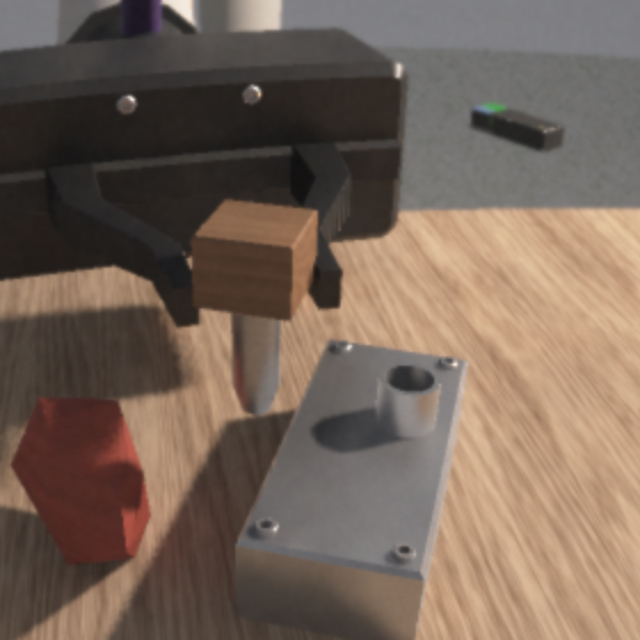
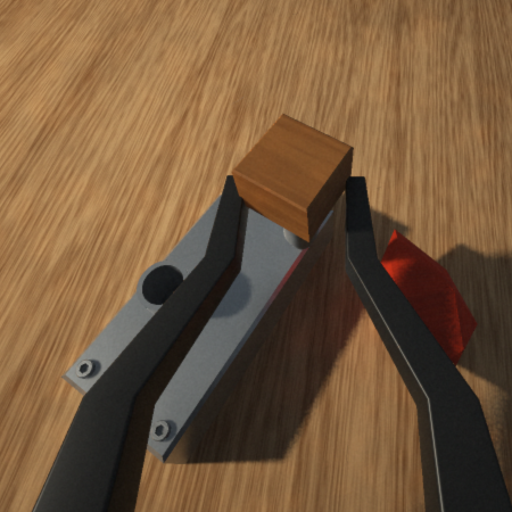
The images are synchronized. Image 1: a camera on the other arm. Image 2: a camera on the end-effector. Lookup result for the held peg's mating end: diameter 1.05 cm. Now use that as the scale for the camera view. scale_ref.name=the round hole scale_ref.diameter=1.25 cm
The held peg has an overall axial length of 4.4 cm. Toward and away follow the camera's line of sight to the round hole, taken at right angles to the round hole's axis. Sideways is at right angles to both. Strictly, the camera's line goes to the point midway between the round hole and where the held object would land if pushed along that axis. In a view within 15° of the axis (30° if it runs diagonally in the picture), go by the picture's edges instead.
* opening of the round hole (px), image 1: [409, 378]
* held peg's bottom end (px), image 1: [256, 405]
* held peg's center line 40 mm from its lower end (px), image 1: [256, 242]
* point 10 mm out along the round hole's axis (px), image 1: [413, 344]
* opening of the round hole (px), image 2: [162, 284]
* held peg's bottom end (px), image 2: [301, 239]
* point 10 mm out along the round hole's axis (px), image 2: [152, 272]
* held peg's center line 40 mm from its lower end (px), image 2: [294, 168]
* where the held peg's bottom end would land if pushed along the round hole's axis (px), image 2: [302, 248]
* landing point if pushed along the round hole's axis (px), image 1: [255, 431]
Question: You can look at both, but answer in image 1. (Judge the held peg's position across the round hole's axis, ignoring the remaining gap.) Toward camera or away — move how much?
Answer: 26.3 mm away from the camera.
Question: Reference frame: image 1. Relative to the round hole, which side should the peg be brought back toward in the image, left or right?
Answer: Right
